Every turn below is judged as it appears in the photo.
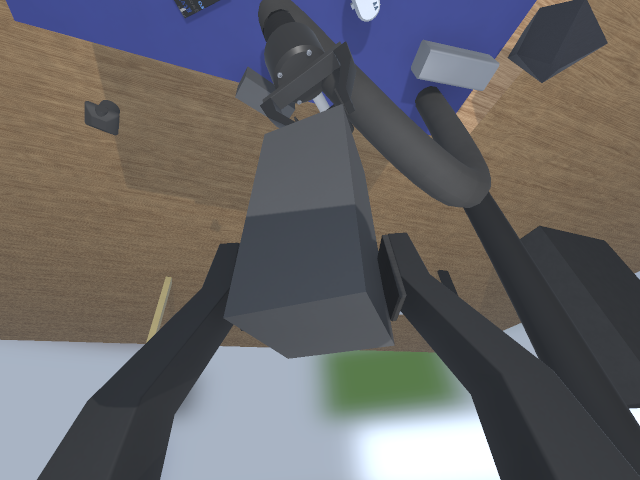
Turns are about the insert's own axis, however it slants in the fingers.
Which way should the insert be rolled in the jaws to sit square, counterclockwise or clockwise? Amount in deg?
clockwise, 20°
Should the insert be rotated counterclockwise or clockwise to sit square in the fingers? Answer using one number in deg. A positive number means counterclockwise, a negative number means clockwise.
-20
